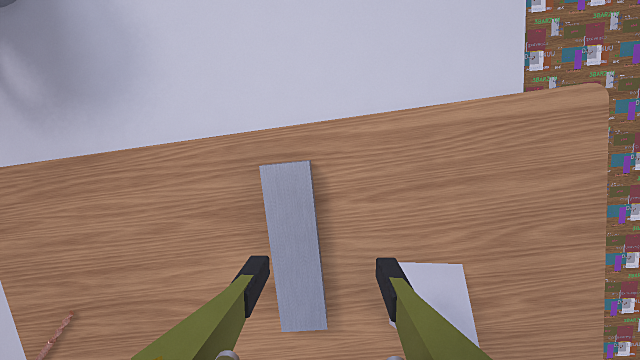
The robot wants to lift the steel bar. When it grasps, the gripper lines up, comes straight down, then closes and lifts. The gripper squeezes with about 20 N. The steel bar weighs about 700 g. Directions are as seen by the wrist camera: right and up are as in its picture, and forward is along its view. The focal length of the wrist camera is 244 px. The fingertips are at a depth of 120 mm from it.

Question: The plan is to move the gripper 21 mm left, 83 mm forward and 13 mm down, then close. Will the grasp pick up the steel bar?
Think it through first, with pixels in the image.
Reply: Open fingertips: [265, 246] and [327, 247]
Their height above the table: 9 mm
Way in: clear.
The fingers overlap it by 8 mm from their tips.
Width at the pads: 39 mm
Once gripped, the pads press on it about 5° from head-on.
Weight: about 700 g
Center of mass: [296, 247], 1 mm horizontally from the middle of where it's gripped
The pads can hold that.
Answer: Yes.

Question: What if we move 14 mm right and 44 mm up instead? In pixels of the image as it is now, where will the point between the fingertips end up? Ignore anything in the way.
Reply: [351, 177]

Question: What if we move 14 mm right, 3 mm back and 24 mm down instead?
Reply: [350, 319]
